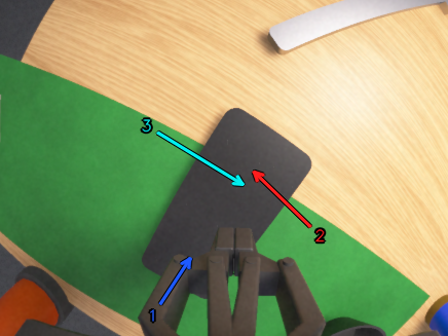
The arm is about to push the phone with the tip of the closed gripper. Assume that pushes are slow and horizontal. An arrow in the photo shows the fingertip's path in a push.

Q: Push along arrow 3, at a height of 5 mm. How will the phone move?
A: It slides, and turns clockwise by about 30° (seen from above).

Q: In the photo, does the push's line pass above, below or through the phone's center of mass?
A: Above it

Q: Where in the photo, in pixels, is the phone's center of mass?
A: [218, 215]

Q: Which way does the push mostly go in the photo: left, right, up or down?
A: right

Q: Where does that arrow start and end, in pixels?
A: From [158, 132] to [242, 184]
